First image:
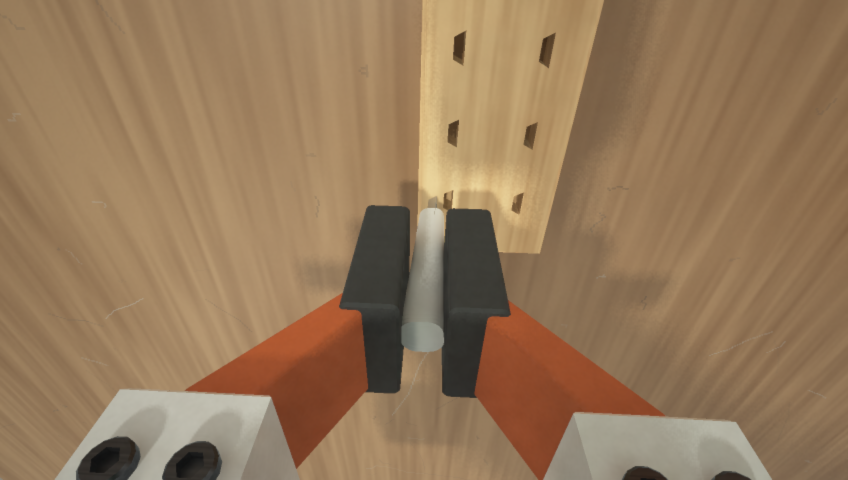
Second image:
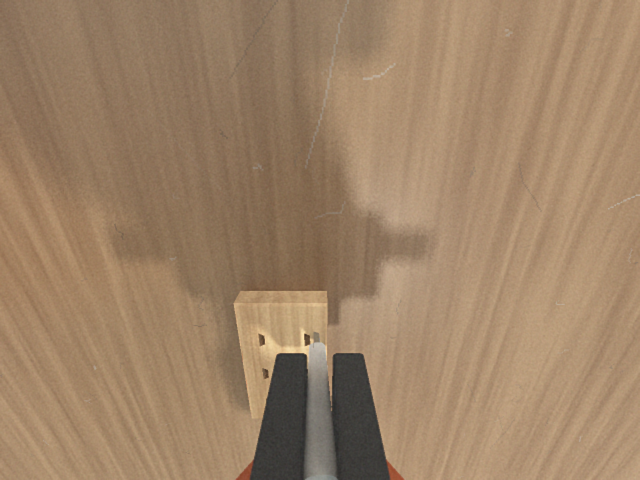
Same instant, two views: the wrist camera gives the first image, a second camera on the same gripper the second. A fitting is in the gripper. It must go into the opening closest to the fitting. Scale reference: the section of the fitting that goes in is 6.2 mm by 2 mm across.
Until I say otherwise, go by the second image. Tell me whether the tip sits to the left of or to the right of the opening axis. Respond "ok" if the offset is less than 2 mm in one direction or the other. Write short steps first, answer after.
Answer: Tip at [316, 337], opening at [307, 340]
Gap along the axis ≈ 0.2 mm
Pushed straight in, it lands at [317, 336]
Its miss has a component of 9.6 px right
Scale that way ≈ 2.63 px/mm
Offset = 9.6 / 2.63 = 3.7 mm
=> right
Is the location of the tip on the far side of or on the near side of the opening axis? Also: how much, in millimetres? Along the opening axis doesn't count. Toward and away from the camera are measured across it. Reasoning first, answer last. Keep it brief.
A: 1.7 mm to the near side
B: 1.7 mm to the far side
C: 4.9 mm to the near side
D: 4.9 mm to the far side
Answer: The second image: tip at [316, 337], opening at [307, 340]
The first image: tip at [432, 206], opening at [448, 201]
Let g be the gap along the axis, d the offset away from the second image's camera, and s the offset to the right in the second image
s ≈ 3.7 mm
In the second image it looks -1.1 mm out along the axis: 0.7 g + 0.72 d - 0.02 s = -1.1
In the first image it looks 1.1 mm out along the axis: 0.51 g - 0.85 d - 0.12 s = 1.1
Solving: g = 0.2 mm, d = -1.7 mm
=> A
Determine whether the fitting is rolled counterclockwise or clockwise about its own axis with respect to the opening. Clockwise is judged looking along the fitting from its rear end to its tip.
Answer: counterclockwise
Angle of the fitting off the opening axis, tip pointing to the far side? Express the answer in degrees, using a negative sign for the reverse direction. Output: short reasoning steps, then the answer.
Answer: If it were straight, the fitting would be seen about 44° from end-on
It's seen about 43° from end-on
Its rear end leans 44 - 43 = 1° to the near side, so its tip points to the far side
=> 1
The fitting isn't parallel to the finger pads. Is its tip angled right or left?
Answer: left
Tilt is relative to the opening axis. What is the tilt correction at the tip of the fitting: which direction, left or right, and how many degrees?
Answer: Right, 2°
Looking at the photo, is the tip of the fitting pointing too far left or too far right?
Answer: It's pointing too far left.
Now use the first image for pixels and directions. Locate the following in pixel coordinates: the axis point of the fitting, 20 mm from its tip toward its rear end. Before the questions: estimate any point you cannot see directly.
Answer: [428, 255]
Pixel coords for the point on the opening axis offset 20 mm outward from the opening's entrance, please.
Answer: [449, 249]
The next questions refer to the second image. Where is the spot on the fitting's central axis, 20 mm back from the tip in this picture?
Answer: [318, 386]
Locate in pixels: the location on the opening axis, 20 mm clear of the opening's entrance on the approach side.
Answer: [303, 390]
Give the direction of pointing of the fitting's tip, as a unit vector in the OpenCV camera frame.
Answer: [-0.03, -0.34, 0.94]
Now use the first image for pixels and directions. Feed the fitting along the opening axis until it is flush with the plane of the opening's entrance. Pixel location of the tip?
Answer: [432, 205]
